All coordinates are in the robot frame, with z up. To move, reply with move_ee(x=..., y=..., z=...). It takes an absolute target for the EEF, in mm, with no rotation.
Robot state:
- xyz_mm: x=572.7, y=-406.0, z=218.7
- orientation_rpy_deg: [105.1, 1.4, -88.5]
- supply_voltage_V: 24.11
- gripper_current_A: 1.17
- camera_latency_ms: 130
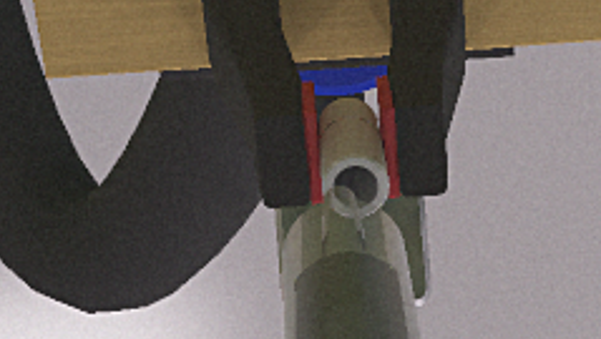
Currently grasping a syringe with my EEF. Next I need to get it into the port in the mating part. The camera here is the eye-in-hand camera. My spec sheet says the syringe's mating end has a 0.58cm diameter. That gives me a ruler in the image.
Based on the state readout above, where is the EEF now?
x=572.7, y=-406.0, z=218.7
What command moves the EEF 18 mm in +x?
move_ee(x=590.7, y=-406.0, z=218.7)
